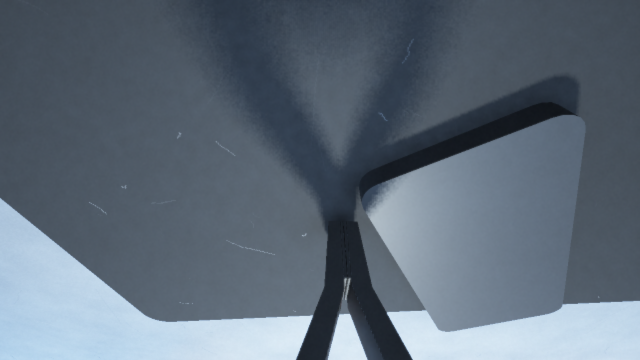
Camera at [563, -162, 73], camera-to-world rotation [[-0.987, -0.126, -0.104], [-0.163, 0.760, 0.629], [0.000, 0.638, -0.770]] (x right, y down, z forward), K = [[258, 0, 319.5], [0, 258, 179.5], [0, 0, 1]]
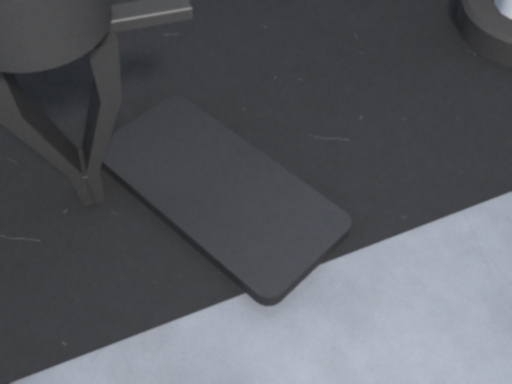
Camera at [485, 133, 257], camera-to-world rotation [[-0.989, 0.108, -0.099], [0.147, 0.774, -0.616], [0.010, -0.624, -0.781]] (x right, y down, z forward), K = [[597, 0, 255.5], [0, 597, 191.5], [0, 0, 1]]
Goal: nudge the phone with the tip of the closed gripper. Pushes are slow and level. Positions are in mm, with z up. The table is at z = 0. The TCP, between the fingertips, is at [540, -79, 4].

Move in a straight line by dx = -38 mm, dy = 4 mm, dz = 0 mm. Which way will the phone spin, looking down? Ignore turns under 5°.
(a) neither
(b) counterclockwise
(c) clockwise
c

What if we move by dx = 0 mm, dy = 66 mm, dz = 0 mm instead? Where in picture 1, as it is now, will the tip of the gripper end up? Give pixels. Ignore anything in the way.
[317, 305]

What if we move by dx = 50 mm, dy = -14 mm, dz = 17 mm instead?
[199, 232]
